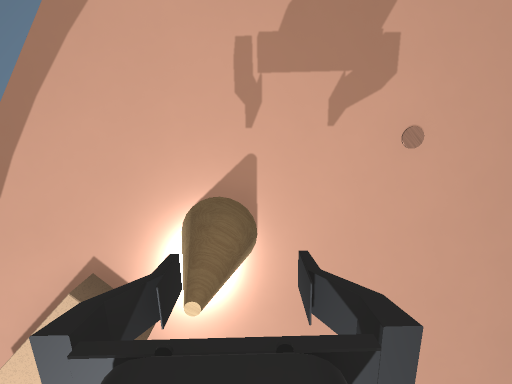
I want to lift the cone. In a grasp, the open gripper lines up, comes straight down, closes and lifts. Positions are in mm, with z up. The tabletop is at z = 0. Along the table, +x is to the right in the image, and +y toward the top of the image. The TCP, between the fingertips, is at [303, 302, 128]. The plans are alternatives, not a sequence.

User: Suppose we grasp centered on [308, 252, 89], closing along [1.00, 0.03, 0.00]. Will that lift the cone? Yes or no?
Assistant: No

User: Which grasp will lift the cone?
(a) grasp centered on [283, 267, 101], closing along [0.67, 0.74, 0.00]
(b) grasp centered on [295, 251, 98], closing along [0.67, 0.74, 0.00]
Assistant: (a)

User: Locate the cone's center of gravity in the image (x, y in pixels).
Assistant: [214, 247]

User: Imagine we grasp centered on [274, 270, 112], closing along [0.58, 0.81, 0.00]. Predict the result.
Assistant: It's held firmly, and lifts cleanly.

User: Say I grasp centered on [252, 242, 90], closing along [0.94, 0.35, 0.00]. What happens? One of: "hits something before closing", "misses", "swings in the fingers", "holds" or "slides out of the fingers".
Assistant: hits something before closing

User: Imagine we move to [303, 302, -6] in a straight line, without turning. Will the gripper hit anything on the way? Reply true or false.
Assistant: true

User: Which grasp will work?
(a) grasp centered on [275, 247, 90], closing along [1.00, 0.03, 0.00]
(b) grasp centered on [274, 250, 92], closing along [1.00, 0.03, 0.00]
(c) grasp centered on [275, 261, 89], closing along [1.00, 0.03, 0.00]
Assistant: (c)

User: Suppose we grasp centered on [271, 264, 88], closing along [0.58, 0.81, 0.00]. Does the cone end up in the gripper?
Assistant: Yes

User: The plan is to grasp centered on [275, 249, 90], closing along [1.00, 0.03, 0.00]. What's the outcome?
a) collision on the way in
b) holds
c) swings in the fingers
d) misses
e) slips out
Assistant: e

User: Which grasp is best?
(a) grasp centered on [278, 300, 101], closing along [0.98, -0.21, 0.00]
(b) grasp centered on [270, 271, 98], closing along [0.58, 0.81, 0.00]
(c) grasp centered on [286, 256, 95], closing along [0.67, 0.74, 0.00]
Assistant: (b)
